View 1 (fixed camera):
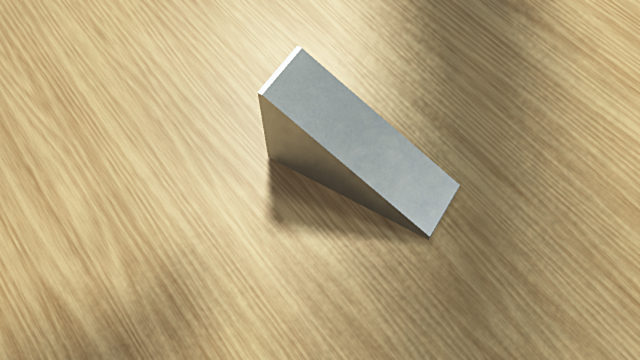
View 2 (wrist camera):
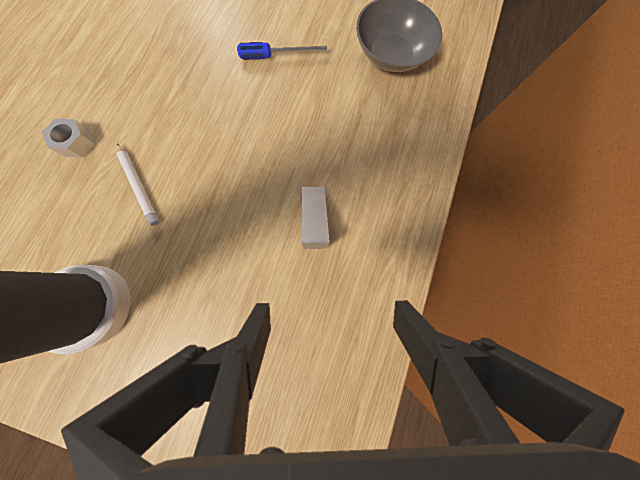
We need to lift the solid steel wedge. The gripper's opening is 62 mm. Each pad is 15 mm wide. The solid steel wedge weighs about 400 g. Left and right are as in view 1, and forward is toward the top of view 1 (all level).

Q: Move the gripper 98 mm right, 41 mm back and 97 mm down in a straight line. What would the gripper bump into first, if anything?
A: Nothing
